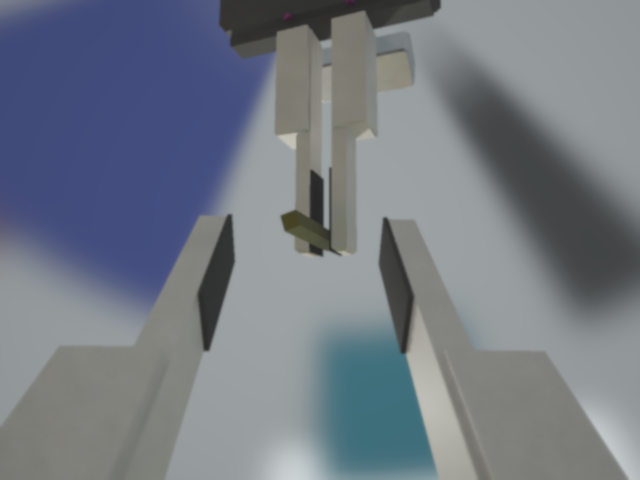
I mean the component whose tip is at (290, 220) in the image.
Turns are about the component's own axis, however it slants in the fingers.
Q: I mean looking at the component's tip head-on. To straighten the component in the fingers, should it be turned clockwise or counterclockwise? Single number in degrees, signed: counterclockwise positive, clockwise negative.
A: -17
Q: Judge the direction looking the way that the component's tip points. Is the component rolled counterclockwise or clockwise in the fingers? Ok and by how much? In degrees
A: clockwise, 17 degrees
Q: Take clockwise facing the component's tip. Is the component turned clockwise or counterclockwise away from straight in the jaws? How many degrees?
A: counterclockwise, 17 degrees
